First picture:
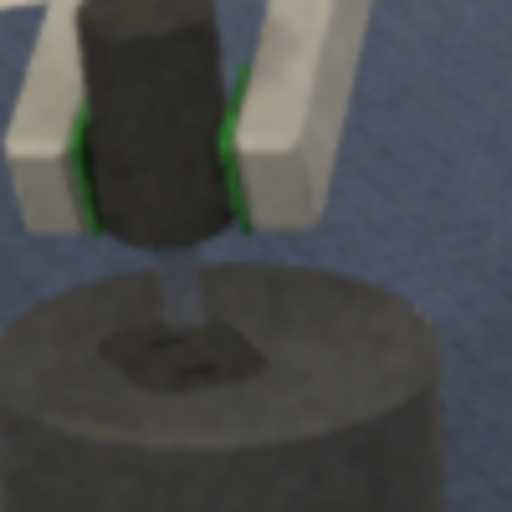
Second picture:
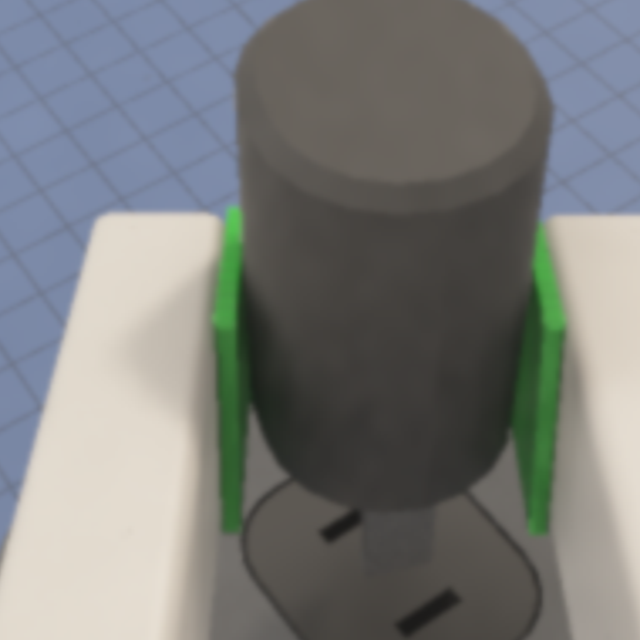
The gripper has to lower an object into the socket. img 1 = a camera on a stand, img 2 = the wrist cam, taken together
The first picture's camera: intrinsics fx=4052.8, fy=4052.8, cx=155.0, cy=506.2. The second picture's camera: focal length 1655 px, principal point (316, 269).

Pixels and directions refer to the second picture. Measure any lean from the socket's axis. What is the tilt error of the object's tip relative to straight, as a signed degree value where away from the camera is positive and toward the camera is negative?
-2.7°
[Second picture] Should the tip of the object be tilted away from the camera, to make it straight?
Yes
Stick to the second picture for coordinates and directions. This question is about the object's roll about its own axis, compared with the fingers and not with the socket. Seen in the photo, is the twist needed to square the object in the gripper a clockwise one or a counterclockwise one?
It's a clockwise twist.
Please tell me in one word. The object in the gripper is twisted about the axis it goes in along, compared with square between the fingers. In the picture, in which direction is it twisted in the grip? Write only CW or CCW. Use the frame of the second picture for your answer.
CCW
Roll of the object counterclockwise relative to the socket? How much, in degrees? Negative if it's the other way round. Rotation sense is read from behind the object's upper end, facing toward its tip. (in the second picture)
-18.3
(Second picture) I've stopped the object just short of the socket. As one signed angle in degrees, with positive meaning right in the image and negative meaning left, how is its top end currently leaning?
4.2°
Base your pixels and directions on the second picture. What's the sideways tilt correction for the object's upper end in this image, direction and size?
Left, 4.2°
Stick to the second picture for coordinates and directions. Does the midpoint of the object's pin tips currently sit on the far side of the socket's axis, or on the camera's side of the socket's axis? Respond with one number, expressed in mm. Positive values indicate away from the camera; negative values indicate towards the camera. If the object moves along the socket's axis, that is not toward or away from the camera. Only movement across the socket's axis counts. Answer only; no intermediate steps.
1
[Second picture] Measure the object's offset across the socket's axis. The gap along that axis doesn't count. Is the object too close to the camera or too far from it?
Too far
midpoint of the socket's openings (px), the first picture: (183, 355)
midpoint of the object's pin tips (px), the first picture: (184, 312)
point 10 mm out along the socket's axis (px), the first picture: (180, 298)
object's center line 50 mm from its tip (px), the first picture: (145, 17)
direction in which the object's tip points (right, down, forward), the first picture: [0.12, 0.88, 0.45]
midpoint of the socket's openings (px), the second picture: (388, 565)
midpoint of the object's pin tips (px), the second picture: (375, 510)
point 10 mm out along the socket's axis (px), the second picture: (384, 510)
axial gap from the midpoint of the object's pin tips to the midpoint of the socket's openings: 8 mm
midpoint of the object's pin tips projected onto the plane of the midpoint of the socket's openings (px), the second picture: (378, 554)
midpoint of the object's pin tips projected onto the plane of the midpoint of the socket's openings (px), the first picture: (186, 359)
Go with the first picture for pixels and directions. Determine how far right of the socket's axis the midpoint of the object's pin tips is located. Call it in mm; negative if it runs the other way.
1
